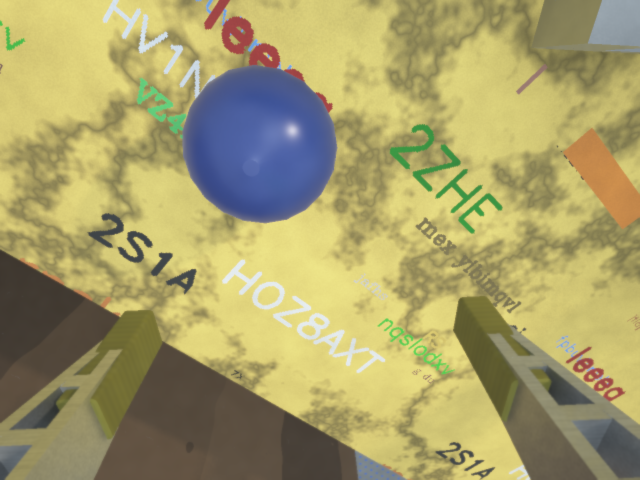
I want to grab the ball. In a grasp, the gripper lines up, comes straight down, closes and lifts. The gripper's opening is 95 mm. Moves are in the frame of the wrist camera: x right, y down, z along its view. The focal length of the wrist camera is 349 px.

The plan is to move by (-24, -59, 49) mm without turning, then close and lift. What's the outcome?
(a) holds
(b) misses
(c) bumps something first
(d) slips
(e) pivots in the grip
a

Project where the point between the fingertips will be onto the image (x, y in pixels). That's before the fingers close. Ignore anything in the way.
(258, 168)

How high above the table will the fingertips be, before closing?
44 mm

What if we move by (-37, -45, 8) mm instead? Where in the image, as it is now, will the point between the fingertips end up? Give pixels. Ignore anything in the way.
(201, 185)

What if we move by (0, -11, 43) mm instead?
(311, 273)

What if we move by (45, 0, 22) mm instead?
(426, 306)

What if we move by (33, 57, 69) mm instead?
(376, 400)
